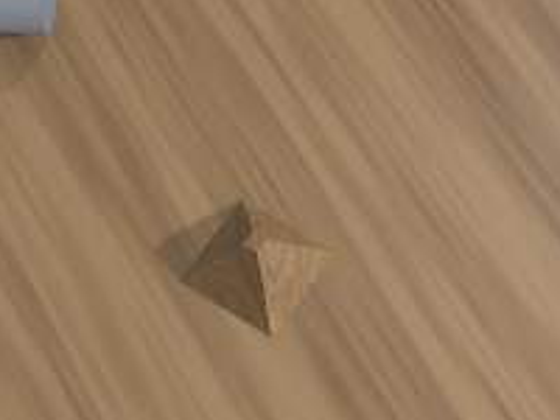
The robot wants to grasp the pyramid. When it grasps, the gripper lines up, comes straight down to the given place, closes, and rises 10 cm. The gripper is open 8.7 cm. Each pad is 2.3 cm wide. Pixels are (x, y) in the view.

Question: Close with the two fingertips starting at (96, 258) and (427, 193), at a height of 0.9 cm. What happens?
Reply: It slips out of the fingers as they lift.
